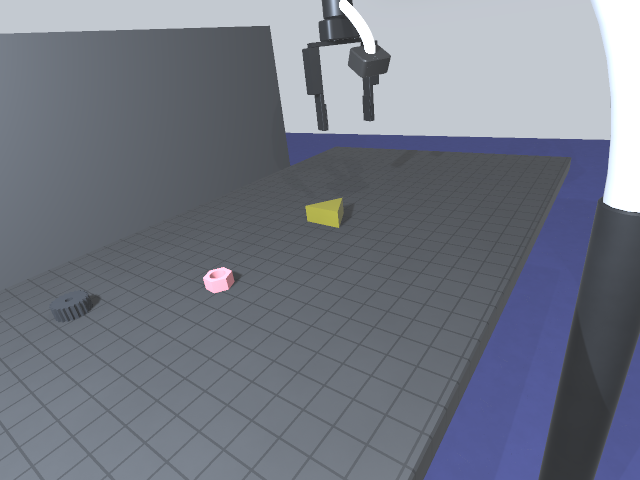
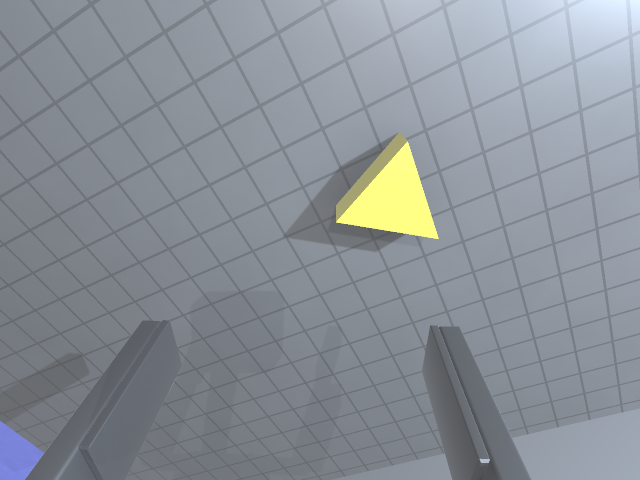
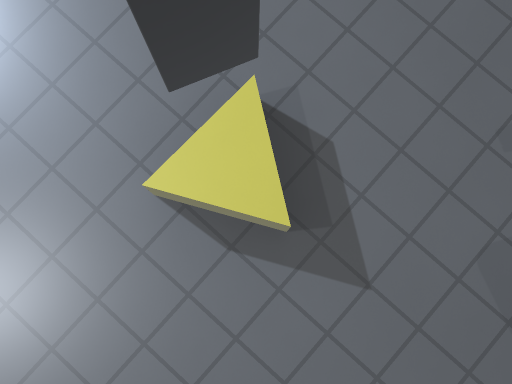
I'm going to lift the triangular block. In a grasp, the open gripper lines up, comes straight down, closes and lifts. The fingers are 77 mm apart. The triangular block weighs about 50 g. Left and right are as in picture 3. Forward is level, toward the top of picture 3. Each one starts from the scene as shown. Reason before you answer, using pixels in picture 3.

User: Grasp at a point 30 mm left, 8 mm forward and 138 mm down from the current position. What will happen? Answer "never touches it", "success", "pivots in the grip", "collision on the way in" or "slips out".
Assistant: Open fingertips: [169, 169] and [233, 331]
Their height above the table: 14 mm
Way in: a finger hits the triangular block at [166, 161].
Answer: collision on the way in

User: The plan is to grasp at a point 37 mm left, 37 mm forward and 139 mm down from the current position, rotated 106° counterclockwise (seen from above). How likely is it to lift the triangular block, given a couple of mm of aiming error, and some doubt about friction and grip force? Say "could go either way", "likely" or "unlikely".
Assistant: Open fingertips: [118, 237] and [253, 132]
Their height above the table: 12 mm
Way in: a finger hits the triangular block at [243, 104].
Answer: unlikely
